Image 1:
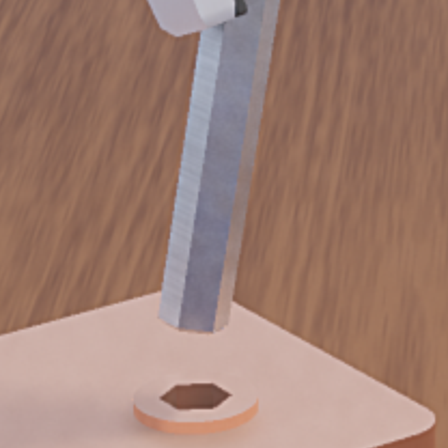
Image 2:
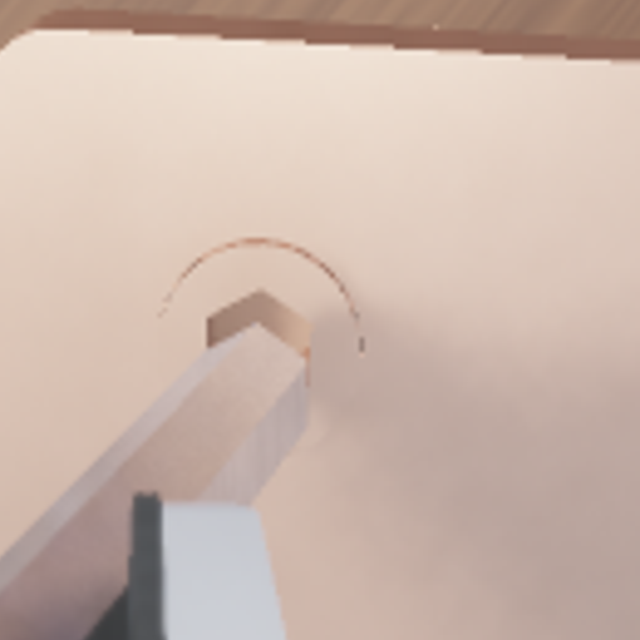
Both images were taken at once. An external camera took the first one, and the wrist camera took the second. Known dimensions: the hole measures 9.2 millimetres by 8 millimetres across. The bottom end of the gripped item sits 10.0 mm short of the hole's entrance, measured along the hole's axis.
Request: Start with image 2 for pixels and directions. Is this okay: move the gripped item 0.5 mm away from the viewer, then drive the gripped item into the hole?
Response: Not yet. Tilt the gripped item's rear end 12 degrees to the right, pivoting on its tip. Then make that move, and push it straight in.
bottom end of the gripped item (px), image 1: [192, 325]
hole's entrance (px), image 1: [195, 396]
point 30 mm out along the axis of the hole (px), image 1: [187, 172]
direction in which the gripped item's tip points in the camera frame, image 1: [-0.11, 0.94, 0.33]
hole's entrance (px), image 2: [258, 351]
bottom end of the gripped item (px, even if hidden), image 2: [258, 386]
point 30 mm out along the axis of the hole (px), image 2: [237, 497]
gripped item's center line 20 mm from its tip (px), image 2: [174, 483]
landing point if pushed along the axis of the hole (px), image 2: [263, 345]
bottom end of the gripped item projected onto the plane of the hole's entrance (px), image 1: [194, 398]

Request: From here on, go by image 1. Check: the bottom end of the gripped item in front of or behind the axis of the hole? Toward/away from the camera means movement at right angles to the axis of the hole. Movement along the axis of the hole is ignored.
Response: in front

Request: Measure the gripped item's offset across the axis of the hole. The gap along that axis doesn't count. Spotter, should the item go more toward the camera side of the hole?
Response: No
